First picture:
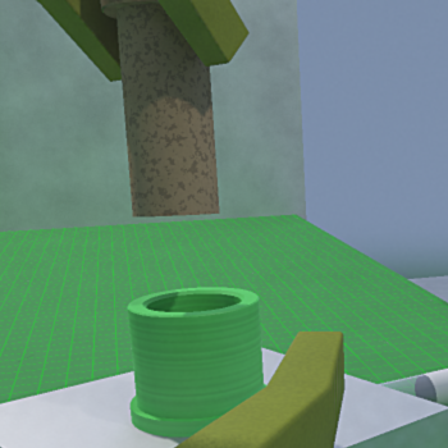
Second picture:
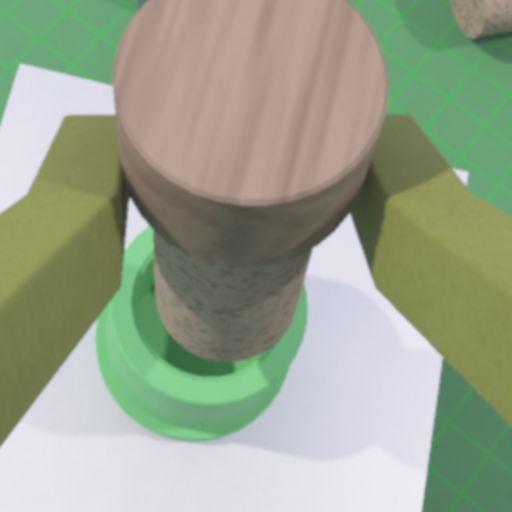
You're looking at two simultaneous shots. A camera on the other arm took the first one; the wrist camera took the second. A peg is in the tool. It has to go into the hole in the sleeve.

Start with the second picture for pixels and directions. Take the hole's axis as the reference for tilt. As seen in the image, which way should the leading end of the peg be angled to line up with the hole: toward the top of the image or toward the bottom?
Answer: top

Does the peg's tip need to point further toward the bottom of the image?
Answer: No

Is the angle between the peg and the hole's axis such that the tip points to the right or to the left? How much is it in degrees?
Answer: Right, 4°

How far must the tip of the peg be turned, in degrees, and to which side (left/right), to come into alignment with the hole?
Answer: 4 degrees, left

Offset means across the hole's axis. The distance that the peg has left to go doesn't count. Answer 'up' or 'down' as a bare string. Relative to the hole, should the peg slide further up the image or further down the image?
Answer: up

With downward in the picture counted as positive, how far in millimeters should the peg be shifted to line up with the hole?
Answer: -4.4 mm

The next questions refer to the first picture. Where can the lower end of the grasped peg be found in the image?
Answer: [176, 215]

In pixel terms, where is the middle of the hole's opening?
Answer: [194, 300]

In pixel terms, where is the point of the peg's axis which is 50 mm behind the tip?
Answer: [163, 34]

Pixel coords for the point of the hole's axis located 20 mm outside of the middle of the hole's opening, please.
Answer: [189, 233]

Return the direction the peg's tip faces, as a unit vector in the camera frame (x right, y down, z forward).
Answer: [0.04, 0.99, 0.13]

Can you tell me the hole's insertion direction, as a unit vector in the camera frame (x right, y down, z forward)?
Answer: [0.02, 0.97, 0.23]

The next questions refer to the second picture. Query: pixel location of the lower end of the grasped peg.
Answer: [226, 291]

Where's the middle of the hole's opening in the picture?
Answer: [209, 302]

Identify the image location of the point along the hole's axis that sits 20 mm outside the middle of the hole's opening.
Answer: [220, 275]

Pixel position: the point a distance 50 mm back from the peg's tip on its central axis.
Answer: [240, 170]

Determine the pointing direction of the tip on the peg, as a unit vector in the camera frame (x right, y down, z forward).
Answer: [0.00, 0.48, 0.88]

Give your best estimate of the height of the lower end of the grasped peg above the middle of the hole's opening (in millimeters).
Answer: 26.0 mm

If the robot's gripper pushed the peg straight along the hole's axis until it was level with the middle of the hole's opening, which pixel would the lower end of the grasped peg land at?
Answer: [210, 325]

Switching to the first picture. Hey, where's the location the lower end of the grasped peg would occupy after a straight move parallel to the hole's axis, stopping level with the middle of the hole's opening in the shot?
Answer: [183, 303]

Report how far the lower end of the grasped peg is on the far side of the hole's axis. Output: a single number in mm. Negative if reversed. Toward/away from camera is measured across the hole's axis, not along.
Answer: -3.2
